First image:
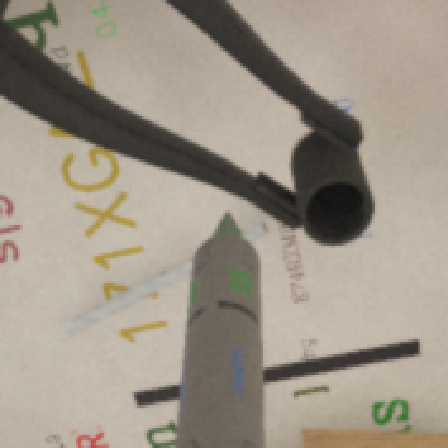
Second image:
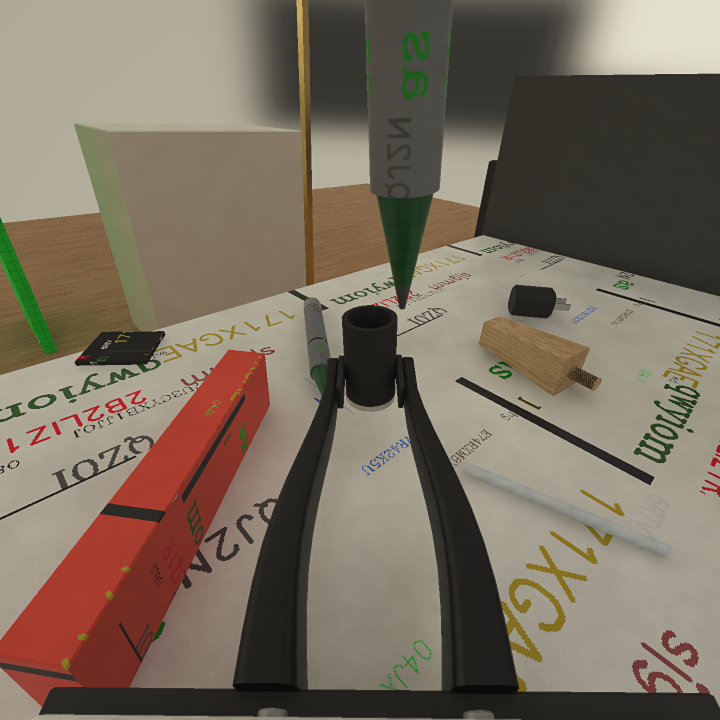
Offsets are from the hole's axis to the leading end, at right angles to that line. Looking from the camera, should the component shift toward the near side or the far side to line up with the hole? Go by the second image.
Far side
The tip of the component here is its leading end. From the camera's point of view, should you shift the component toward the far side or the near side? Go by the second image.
The far side
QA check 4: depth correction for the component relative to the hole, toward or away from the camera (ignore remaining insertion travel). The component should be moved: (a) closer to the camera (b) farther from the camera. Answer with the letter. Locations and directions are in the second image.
b
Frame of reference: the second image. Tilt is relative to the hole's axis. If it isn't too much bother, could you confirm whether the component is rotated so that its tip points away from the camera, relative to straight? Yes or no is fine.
Yes
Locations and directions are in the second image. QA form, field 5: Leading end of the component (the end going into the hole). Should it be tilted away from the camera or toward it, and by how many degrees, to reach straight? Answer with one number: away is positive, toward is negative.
-3°
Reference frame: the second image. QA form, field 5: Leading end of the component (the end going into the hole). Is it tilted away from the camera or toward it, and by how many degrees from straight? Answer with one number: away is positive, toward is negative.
3°
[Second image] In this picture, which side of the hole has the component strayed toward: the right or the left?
It has strayed toward the right.
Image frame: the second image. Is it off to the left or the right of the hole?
right
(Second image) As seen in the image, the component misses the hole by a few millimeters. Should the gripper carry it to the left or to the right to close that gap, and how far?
To the left, 10 mm
